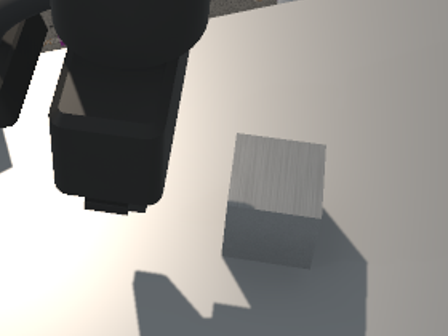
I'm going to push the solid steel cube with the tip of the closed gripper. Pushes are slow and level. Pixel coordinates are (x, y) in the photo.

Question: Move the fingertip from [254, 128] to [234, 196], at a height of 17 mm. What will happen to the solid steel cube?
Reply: It slides, and turns counterclockwise by about 30° (seen from above).
